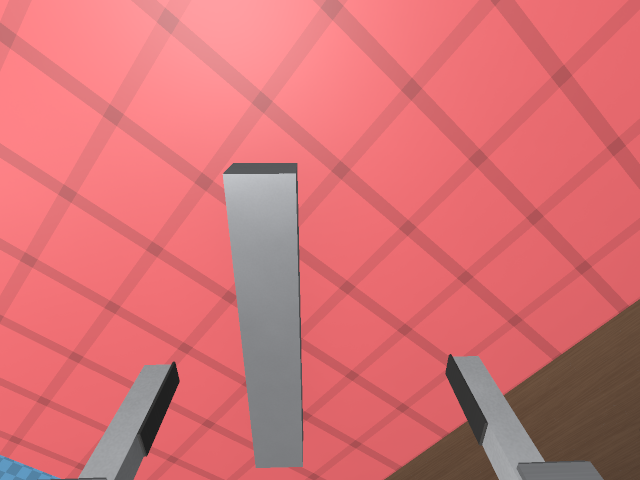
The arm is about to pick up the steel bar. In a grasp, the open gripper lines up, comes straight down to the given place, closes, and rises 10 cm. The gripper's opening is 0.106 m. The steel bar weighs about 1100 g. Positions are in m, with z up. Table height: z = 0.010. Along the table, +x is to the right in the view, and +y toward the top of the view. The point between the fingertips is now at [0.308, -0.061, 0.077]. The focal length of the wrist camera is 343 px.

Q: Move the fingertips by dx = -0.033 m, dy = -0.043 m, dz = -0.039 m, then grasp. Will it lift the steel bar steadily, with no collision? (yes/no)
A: no

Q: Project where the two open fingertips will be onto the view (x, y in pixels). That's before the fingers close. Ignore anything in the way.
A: [154, 378] and [349, 372]

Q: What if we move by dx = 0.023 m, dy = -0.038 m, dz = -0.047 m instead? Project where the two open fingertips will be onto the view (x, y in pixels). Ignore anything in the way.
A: [260, 358] and [446, 353]

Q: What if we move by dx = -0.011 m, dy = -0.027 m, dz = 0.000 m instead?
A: [162, 420] and [412, 412]

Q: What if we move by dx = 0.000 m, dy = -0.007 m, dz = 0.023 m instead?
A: [157, 439] and [468, 428]

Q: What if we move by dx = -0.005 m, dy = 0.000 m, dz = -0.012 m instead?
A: [174, 349] and [423, 343]

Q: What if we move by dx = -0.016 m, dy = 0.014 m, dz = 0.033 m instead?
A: [70, 424] and [440, 412]

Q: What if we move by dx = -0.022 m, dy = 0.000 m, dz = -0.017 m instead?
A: [141, 342] and [383, 335]

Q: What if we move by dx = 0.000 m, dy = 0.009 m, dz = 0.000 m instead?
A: [173, 353] and [450, 346]

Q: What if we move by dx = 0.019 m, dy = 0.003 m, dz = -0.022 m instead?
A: [237, 328] and [472, 322]
